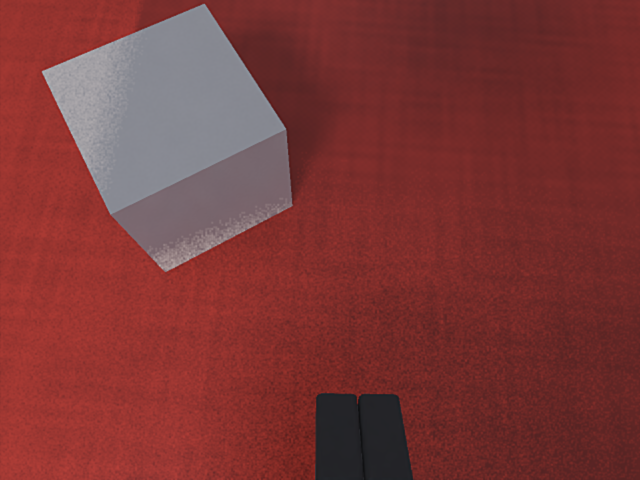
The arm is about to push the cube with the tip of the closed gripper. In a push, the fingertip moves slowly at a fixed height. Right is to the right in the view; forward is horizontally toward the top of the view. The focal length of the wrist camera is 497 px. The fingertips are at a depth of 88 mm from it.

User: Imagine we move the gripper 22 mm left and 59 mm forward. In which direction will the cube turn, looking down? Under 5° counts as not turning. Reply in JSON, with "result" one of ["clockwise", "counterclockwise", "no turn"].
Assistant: {"result": "counterclockwise"}
